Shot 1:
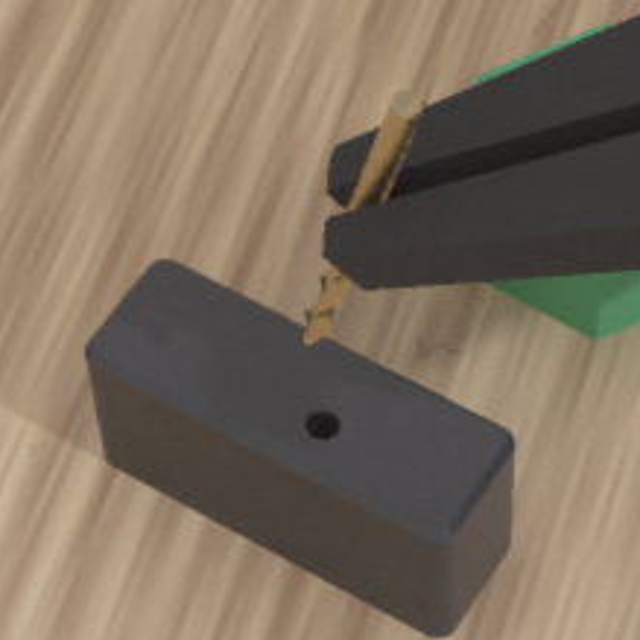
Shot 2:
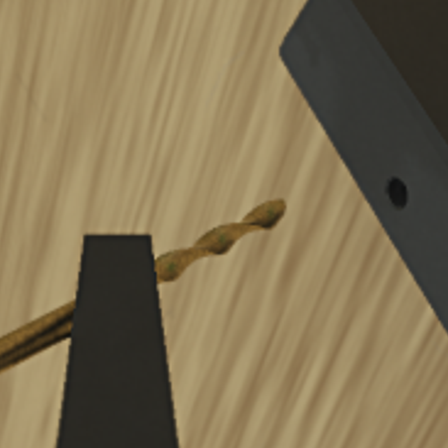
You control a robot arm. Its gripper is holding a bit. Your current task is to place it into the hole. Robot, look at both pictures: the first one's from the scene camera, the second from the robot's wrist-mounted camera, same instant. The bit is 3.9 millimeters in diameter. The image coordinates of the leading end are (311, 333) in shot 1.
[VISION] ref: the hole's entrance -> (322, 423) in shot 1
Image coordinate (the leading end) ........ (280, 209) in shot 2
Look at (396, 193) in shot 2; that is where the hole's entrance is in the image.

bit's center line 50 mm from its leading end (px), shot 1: (395, 135)
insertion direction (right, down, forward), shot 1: [0.03, 0.55, 0.83]
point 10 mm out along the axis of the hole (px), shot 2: (343, 204)
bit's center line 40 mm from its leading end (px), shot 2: (65, 321)
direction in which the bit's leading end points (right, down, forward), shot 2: [0.74, -0.30, 0.61]
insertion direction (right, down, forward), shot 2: [0.87, -0.13, 0.48]
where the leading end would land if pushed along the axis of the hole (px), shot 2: (393, 186)
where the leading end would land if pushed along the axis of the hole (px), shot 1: (317, 418)
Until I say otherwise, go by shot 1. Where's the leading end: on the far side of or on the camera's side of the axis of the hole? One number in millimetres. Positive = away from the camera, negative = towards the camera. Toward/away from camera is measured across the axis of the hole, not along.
+1
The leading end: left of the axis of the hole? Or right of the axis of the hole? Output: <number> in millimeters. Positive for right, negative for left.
-1
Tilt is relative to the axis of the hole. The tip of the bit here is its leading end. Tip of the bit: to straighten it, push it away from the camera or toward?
Toward
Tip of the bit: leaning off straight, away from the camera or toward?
Away
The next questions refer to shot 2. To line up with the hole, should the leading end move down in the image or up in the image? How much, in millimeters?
down, 1 mm
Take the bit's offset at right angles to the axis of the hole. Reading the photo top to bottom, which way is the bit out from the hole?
Toward the top
